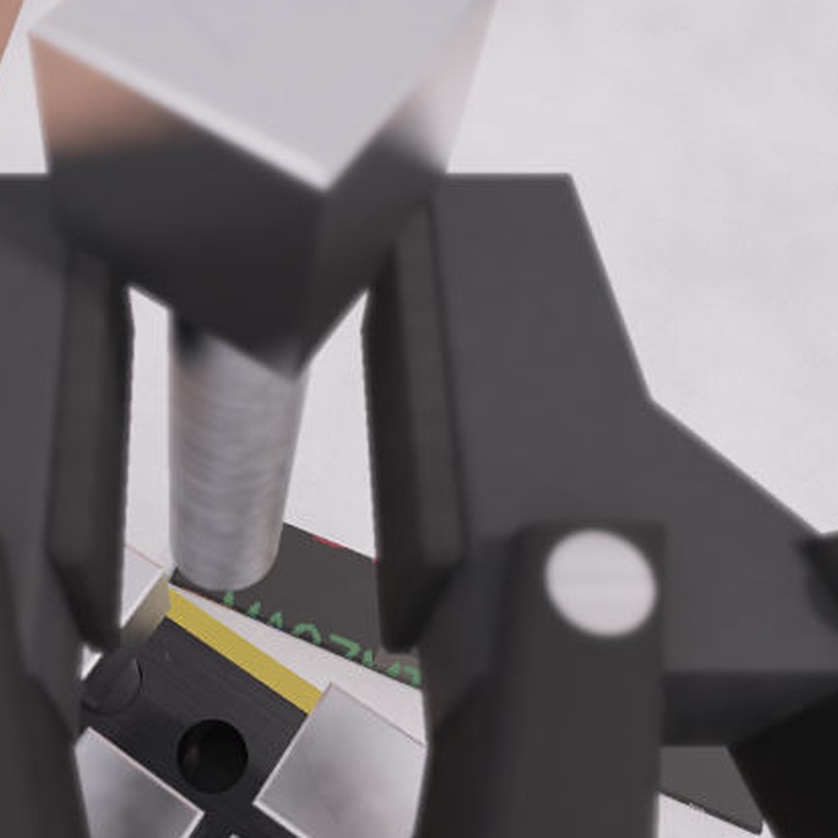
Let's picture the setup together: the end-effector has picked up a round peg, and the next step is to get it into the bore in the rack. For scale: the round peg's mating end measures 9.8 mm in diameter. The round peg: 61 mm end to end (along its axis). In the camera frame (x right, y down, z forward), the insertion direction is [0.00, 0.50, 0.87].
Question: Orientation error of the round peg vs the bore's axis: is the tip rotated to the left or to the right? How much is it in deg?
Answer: Left, 2°
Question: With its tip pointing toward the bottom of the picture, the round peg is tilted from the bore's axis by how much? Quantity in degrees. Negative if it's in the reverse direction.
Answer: +4
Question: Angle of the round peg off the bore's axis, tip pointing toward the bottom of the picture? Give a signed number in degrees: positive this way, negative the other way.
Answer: +4
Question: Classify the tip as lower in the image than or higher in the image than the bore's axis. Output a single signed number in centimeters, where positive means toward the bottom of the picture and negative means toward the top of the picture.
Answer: -0.42
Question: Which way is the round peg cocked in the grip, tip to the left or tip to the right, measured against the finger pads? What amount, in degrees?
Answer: Left, 2°
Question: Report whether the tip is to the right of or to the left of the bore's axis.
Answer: Right
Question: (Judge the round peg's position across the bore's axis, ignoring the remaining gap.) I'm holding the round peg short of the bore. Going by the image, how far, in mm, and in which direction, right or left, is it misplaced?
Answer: 2.0 mm, right
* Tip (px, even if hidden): [223, 544]
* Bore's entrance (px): [212, 755]
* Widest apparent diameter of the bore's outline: 75 px
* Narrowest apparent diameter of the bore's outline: 71 px
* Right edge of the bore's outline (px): [248, 755]
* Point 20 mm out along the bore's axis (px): [210, 727]
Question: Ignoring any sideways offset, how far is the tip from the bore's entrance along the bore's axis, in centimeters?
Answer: Hard to tell from nearly end-on: roughly 6.40 to 8.30 cm. A side view would settle it.
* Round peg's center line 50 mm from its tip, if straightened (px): [218, 207]
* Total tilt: 4°
